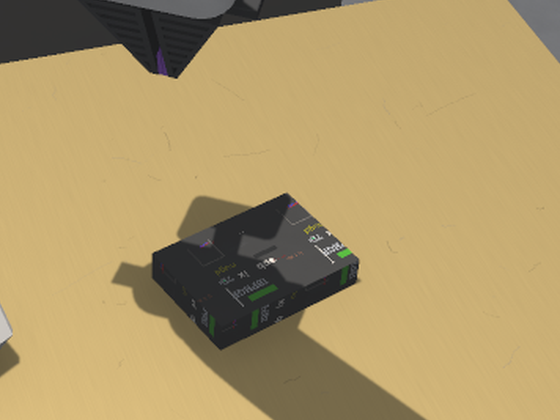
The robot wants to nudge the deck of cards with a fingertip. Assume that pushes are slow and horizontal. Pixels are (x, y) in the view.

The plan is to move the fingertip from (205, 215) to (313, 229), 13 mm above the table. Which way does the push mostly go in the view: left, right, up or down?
right

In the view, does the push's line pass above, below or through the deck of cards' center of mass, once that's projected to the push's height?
Above it

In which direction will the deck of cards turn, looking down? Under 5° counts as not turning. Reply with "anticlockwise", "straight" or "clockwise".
clockwise
